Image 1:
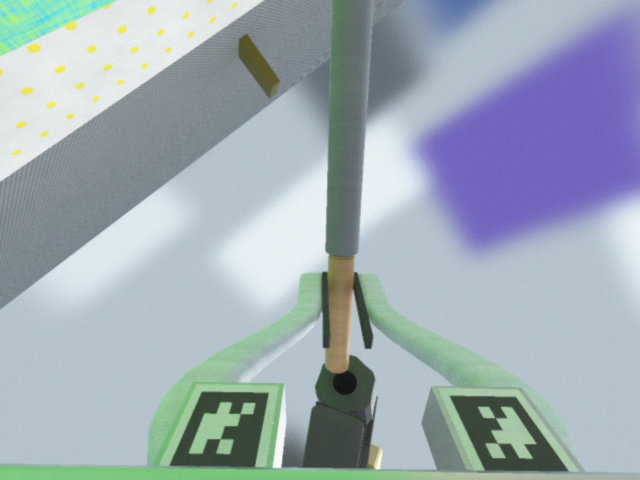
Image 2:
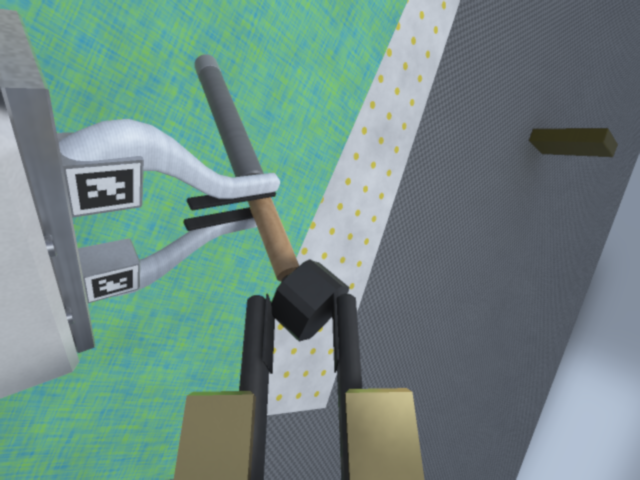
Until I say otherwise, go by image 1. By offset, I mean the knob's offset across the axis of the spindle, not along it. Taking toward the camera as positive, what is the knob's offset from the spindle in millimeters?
1 mm

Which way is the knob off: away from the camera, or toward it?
toward

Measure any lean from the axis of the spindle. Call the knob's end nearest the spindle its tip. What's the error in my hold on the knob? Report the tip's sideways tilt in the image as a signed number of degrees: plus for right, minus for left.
-8°

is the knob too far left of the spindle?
no

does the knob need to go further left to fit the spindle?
yes

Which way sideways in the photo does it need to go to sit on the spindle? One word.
left

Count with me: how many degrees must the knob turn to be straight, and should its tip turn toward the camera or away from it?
24 degrees, away from the camera.
